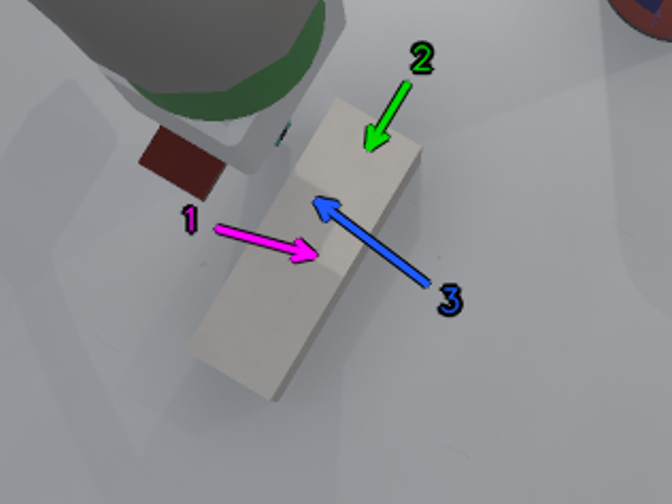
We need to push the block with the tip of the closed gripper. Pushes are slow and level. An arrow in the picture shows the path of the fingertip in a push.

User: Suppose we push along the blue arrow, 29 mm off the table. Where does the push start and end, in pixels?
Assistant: From (426, 283) to (317, 201)

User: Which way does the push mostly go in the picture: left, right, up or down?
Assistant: left

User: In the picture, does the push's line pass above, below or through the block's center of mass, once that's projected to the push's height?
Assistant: Above it

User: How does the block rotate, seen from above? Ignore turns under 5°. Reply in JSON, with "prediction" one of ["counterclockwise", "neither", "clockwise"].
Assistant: {"prediction": "counterclockwise"}
